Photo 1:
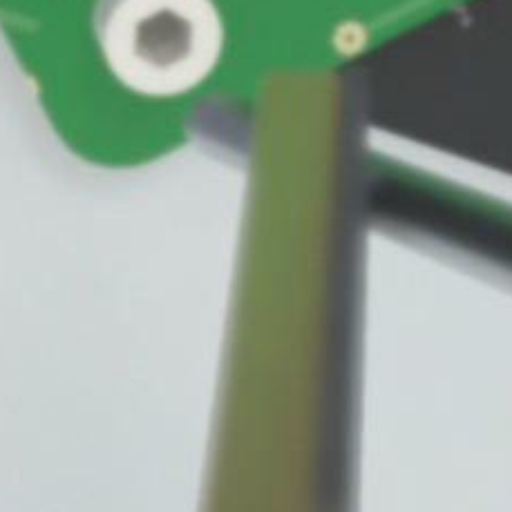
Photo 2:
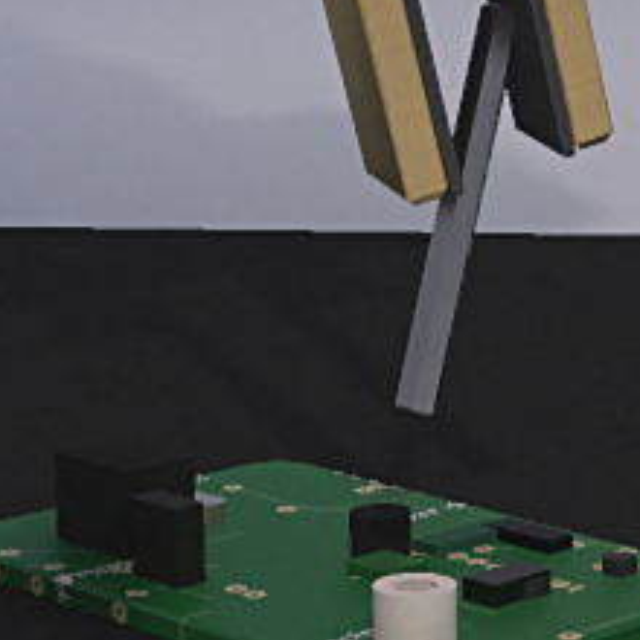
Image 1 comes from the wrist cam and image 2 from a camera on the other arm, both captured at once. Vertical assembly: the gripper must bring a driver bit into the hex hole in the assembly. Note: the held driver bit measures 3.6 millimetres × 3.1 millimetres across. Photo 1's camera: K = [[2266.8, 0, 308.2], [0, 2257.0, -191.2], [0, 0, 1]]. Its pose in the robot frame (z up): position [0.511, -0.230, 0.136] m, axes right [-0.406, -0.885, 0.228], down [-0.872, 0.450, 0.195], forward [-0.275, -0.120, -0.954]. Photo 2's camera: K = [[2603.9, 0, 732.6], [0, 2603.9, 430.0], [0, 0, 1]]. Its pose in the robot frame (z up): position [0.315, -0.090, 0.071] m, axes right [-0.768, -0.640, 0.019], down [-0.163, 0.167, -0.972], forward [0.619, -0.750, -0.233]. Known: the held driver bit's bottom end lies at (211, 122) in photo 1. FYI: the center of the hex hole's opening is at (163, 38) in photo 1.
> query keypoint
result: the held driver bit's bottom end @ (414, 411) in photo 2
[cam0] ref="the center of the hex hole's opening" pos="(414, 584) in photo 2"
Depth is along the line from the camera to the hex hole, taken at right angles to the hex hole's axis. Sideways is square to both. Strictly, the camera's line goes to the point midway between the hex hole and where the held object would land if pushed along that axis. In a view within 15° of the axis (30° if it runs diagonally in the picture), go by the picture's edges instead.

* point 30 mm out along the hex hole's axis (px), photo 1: (270, 225)
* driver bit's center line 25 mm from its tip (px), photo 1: (463, 228)
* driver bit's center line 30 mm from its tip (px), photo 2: (493, 48)
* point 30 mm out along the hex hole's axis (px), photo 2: (411, 223)
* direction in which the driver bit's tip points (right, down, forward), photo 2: [-0.21, 0.98, 0.01]
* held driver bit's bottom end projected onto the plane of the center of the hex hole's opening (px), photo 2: (416, 585)
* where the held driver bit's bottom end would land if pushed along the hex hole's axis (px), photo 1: (165, 41)

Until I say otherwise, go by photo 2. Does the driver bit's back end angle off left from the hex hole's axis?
no

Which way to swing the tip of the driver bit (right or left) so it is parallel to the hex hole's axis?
right

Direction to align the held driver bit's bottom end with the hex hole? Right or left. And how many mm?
left, 0.1 mm

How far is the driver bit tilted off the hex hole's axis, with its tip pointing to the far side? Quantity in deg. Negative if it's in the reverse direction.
-11

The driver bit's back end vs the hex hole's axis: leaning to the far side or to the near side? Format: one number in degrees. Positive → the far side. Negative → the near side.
11

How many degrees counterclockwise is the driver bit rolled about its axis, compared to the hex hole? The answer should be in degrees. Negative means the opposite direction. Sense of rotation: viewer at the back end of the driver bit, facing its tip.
-24

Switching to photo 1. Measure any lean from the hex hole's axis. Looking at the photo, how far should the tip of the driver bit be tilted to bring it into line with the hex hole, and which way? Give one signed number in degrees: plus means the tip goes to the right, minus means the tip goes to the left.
17°

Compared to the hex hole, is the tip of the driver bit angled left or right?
Left.
